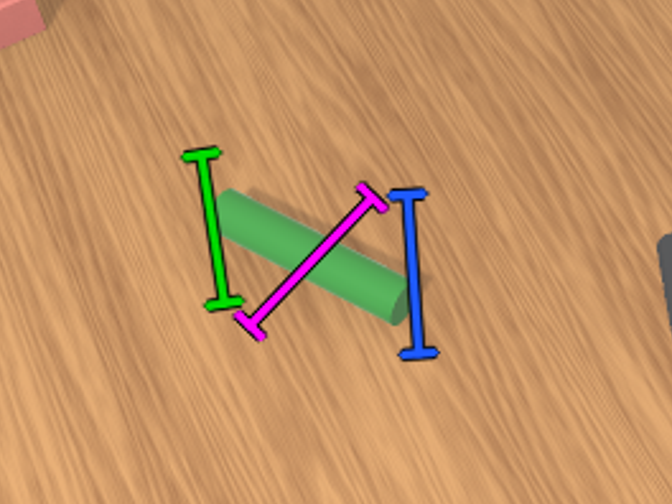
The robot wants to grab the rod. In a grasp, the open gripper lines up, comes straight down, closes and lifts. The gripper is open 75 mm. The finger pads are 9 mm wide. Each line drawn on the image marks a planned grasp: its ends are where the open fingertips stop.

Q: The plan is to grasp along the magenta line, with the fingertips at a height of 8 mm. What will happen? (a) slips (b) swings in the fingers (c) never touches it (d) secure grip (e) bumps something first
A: d
